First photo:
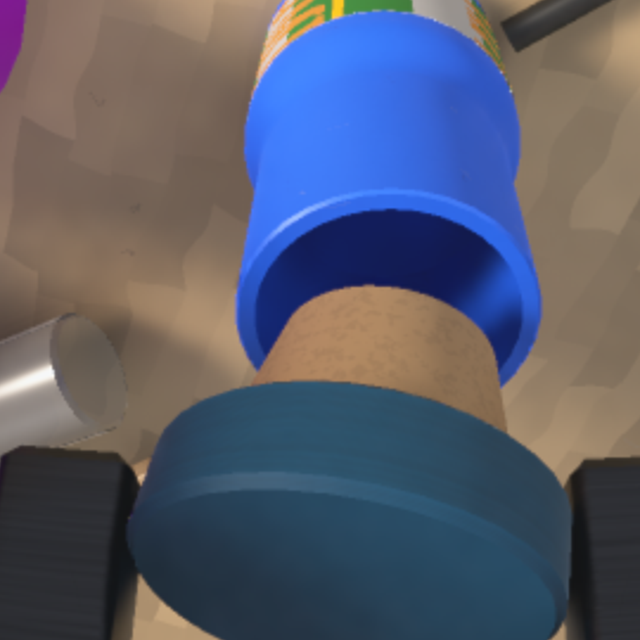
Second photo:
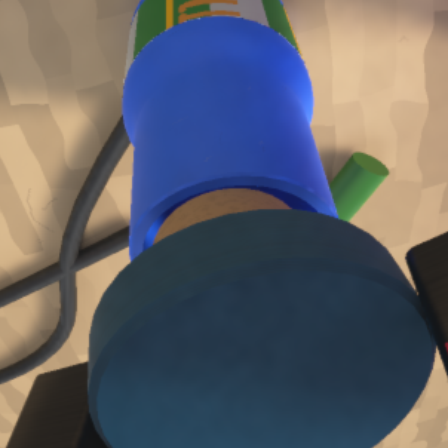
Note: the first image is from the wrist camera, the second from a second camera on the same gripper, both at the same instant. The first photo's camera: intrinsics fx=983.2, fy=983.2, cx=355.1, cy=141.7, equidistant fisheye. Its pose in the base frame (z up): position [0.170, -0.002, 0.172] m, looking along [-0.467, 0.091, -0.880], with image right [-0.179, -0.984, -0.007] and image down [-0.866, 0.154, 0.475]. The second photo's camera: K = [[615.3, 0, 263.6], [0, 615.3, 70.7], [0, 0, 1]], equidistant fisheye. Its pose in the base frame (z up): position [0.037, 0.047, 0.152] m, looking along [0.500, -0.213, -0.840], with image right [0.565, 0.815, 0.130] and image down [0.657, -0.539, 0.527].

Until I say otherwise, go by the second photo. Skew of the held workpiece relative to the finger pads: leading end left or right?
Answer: left
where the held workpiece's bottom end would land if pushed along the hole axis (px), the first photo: [387, 344]
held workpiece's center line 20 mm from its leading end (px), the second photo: [254, 344]
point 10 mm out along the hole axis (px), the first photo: [390, 382]
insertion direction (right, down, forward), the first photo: [0.01, -0.48, 0.88]
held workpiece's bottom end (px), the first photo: [387, 361]
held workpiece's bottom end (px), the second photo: [229, 255]
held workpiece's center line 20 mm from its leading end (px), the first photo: [358, 513]

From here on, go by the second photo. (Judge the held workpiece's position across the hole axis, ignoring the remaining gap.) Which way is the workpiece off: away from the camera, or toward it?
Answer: toward

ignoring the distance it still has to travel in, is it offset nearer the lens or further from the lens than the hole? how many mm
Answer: nearer the lens, 3.1 mm

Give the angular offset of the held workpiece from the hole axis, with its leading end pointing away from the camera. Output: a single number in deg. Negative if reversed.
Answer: 12

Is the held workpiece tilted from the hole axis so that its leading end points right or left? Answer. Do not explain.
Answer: left

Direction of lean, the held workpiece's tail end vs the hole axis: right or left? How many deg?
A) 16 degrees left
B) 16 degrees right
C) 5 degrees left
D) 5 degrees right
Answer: D
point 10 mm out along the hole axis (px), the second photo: [243, 302]
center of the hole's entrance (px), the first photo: [388, 322]
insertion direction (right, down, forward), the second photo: [-0.13, -0.53, 0.84]
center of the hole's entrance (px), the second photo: [236, 253]
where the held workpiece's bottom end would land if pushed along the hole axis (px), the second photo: [228, 241]

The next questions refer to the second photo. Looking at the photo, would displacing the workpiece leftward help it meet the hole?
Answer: No

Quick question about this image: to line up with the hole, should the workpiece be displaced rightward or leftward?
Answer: It should be displaced rightward.
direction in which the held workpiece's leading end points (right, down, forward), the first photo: [0.17, -0.60, 0.78]
